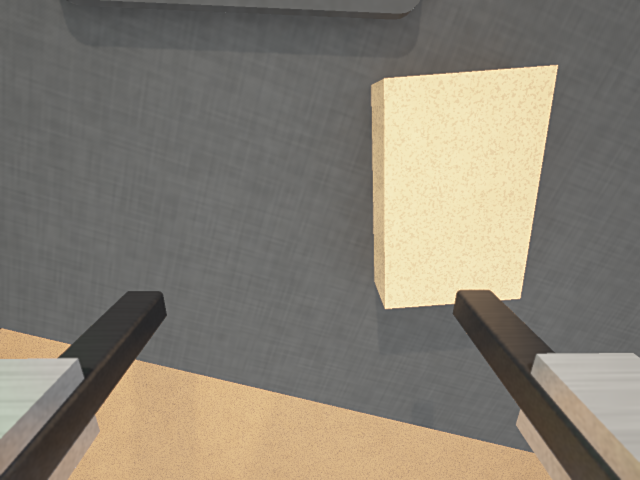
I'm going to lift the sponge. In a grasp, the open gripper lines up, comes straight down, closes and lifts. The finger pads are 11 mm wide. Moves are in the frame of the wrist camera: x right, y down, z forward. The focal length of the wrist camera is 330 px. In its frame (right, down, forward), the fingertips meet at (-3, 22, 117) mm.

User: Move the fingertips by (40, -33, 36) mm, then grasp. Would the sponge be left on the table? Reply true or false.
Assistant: true
